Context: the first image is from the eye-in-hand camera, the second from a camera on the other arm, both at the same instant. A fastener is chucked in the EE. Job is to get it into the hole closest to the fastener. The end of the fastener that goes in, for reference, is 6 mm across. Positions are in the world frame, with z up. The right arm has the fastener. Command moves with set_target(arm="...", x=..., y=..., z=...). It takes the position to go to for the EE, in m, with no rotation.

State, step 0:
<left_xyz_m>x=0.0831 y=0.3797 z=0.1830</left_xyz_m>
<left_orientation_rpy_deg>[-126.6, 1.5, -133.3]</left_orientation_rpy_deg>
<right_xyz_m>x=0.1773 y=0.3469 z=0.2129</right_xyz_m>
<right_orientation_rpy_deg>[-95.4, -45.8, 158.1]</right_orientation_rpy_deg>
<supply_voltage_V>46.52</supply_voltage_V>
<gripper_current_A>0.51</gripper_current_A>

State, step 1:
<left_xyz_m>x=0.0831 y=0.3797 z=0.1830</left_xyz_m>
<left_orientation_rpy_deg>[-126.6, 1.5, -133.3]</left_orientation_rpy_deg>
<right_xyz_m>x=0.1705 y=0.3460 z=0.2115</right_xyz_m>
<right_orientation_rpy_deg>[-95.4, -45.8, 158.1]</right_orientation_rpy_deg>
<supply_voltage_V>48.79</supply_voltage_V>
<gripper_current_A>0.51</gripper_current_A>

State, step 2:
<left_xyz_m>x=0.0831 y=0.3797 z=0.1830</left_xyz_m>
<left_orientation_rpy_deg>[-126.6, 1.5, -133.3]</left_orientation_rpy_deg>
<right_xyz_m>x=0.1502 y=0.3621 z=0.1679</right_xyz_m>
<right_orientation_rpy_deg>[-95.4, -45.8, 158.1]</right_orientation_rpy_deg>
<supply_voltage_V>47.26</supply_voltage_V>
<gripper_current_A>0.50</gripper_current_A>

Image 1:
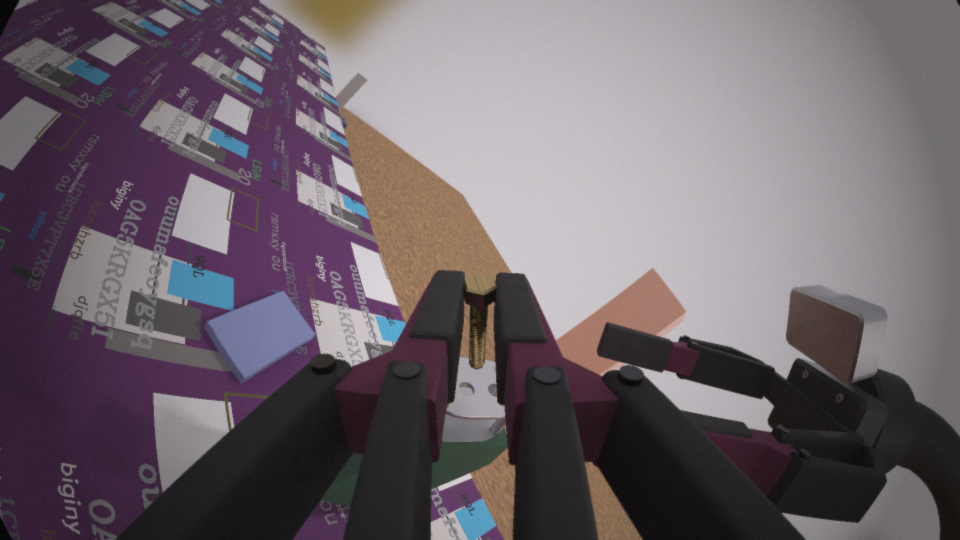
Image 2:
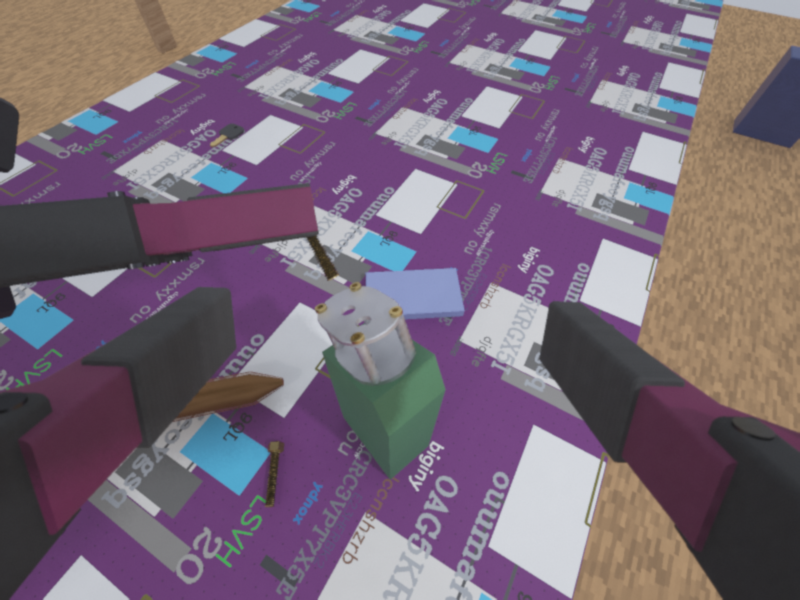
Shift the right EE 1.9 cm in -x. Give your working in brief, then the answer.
Now at x=0.1502 y=0.3621 z=0.1679
Move by x=-0.0190 y=0.0000 z=0.0000
x: 0.1502 - 0.0190 = 0.1312
y: 0.3621 + 0.0000 = 0.3621
z: 0.1679 + 0.0000 = 0.1679
So: set_target(arm="right", x=0.1312, y=0.3621, z=0.1679)
